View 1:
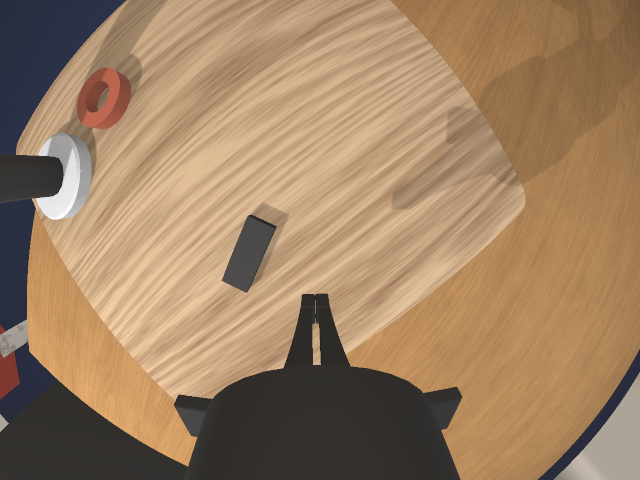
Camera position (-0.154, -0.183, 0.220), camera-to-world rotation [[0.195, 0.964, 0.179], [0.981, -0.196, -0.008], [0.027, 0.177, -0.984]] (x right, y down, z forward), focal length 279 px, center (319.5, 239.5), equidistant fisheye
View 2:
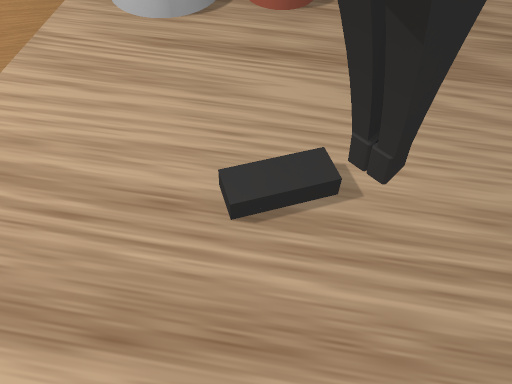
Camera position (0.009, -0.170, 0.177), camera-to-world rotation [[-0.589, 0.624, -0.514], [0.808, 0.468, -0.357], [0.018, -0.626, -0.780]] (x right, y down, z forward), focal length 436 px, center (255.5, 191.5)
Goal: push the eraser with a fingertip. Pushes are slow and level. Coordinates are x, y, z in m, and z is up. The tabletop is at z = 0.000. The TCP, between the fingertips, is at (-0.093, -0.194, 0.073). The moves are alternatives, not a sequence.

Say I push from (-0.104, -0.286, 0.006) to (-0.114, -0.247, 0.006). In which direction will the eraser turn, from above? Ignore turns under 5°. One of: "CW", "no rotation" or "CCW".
CCW

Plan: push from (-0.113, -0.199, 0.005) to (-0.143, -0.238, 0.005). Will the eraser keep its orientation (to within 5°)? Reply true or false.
false

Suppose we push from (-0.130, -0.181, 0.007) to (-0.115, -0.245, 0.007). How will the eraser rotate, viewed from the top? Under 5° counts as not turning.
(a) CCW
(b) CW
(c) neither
a

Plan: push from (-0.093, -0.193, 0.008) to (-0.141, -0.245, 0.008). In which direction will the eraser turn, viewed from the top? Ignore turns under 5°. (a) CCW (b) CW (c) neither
a
